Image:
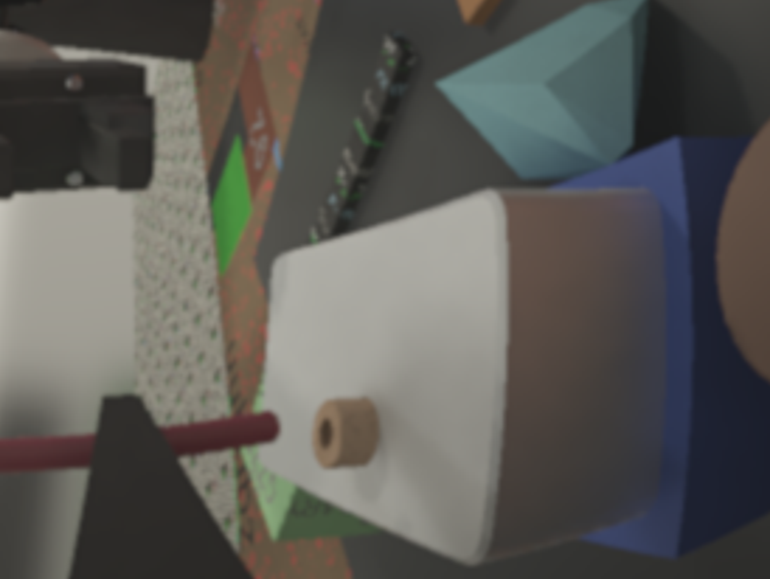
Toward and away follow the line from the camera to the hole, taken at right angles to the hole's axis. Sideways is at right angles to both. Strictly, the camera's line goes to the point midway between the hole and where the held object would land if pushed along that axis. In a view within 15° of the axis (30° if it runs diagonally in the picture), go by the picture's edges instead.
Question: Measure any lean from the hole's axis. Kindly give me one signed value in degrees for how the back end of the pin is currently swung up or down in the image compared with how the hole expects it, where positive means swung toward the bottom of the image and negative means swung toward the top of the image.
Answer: +9.9°
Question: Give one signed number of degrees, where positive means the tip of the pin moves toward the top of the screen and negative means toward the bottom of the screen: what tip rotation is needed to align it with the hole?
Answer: -9.9
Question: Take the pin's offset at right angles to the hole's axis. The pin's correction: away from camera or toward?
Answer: Away from the camera.
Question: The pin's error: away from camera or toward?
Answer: Toward the camera.
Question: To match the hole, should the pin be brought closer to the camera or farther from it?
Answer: Farther
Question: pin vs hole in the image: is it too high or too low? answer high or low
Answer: high
